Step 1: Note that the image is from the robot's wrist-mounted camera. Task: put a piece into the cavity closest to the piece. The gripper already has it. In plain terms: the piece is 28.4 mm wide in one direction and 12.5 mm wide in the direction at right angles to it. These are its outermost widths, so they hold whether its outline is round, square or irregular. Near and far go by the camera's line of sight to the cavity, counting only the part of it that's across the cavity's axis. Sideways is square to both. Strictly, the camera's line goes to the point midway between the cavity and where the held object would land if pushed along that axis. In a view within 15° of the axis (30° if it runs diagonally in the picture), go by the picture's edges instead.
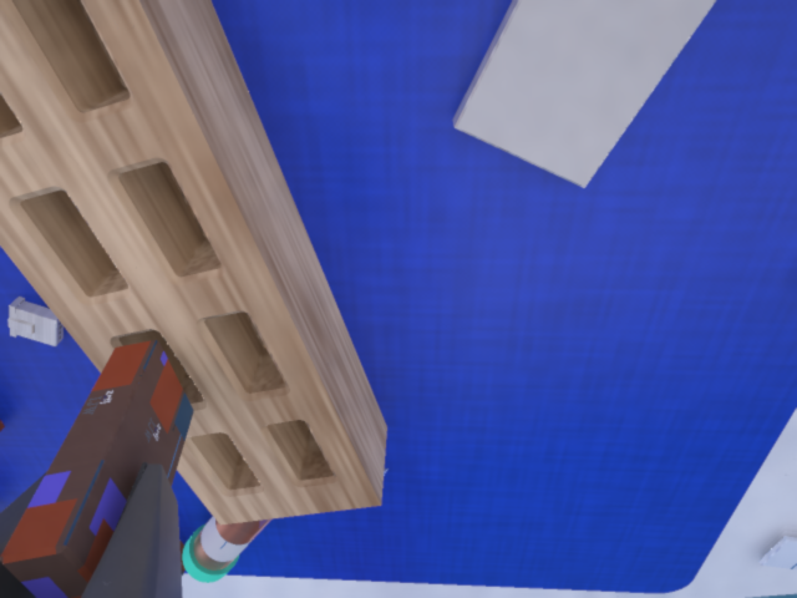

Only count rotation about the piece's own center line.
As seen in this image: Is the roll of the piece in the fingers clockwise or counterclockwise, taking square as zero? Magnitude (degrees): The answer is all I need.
counterclockwise, 9°

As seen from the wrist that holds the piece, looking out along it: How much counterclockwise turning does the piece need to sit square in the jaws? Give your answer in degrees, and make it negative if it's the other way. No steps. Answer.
-9
